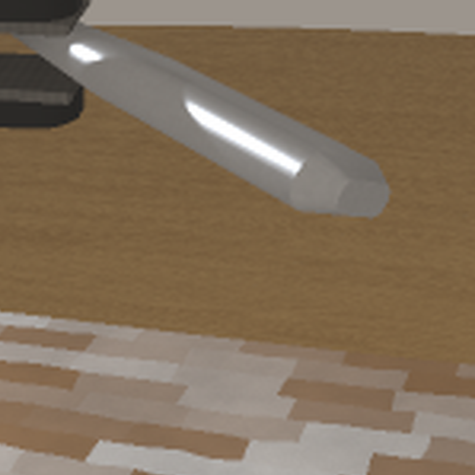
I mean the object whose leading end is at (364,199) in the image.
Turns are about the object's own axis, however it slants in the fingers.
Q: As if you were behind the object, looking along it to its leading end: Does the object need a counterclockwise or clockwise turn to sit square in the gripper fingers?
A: clockwise

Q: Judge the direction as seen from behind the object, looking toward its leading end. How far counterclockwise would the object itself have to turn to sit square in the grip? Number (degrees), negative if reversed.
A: -24

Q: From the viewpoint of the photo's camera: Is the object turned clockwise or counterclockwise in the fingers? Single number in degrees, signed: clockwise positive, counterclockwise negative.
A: 24

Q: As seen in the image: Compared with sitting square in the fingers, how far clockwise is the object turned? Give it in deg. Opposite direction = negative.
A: 24
